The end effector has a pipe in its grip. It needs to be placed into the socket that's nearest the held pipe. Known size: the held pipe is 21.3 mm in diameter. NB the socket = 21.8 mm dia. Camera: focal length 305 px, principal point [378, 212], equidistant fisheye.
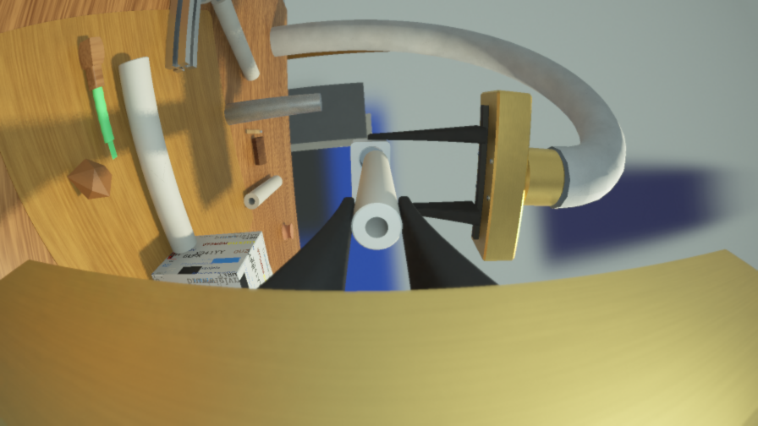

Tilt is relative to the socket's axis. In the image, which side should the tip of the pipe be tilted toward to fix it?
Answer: Left
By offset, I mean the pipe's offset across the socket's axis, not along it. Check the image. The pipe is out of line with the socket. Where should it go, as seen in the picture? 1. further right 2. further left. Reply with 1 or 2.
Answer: 2
